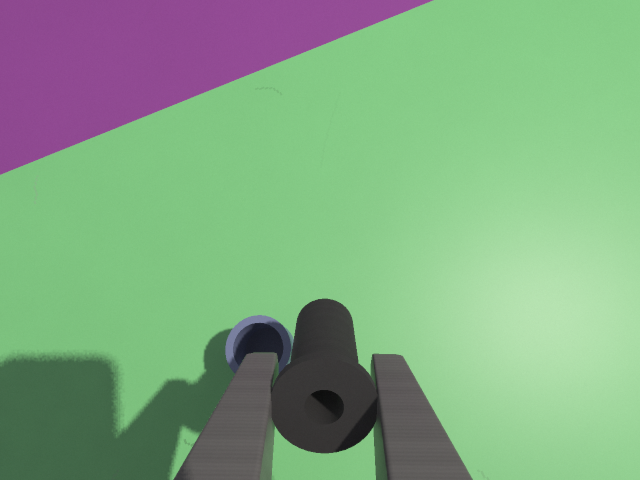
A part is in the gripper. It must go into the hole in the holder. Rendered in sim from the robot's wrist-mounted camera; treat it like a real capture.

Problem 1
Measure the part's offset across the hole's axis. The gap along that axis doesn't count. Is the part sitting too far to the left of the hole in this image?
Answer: No
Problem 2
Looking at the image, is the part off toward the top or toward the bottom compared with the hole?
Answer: It's off toward the top of the image.
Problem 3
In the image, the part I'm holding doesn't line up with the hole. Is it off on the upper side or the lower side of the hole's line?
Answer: upper
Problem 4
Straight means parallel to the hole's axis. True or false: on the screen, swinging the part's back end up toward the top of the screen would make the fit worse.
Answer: False
